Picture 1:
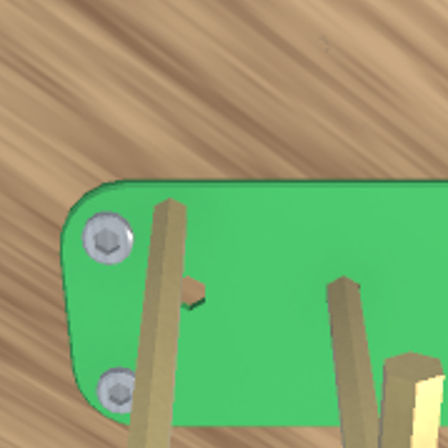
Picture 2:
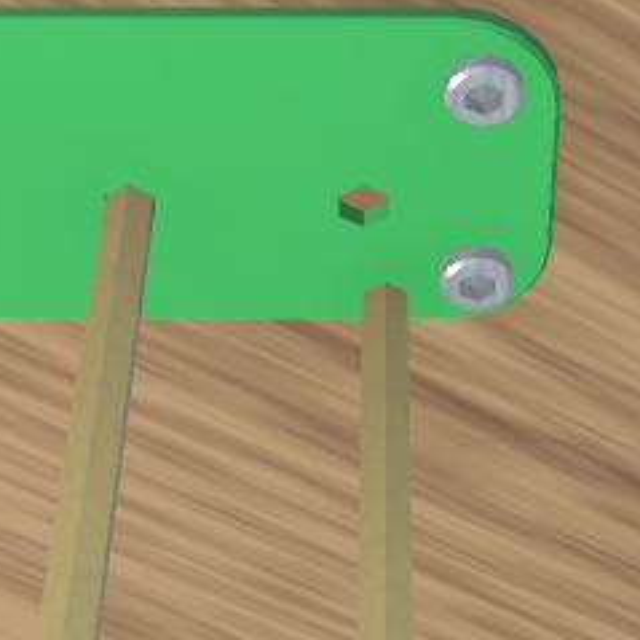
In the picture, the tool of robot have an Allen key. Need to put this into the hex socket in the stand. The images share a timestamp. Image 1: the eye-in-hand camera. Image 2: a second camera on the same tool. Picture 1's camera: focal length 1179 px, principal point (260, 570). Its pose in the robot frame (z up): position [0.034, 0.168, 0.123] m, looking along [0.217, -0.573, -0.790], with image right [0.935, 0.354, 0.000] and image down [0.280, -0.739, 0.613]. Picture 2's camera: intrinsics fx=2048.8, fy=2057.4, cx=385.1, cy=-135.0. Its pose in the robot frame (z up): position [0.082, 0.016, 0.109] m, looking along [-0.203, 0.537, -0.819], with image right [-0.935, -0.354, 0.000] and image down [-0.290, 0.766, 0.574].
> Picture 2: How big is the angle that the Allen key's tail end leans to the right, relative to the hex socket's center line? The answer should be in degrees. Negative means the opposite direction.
0
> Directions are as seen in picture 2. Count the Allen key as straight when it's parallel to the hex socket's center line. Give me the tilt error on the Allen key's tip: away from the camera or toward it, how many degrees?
Away from the camera, 11°
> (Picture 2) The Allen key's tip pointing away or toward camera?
away
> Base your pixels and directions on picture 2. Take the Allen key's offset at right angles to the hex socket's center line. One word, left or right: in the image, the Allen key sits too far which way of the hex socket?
right
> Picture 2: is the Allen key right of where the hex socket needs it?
yes
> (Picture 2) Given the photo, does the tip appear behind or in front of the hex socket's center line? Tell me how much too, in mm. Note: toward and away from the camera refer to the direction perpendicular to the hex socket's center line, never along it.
9.2 mm behind
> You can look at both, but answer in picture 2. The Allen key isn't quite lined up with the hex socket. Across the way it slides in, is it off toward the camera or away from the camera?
away
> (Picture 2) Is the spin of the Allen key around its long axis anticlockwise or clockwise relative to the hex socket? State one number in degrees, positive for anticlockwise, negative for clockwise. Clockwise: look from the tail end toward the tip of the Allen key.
0
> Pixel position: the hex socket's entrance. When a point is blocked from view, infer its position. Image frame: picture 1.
(188, 293)
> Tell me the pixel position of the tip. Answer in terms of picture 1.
(170, 213)
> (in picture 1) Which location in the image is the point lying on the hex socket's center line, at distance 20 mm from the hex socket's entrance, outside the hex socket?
(178, 382)
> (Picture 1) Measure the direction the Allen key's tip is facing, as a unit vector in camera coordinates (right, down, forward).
[0.00, -0.75, 0.66]
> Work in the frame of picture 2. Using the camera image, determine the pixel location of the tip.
(385, 300)
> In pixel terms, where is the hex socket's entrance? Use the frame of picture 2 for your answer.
(364, 206)
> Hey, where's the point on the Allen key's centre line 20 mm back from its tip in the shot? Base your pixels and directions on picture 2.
(385, 486)
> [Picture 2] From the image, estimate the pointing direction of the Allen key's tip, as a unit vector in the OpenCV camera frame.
[0.00, -0.41, 0.91]
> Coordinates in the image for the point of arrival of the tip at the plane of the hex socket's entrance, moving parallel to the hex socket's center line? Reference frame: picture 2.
(385, 296)
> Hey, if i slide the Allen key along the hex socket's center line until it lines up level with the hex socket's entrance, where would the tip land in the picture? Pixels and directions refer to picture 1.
(171, 211)
